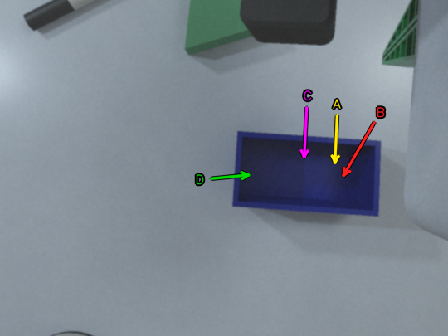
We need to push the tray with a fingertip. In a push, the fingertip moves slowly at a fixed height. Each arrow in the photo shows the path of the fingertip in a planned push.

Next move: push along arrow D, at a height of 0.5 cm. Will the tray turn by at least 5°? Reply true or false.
false
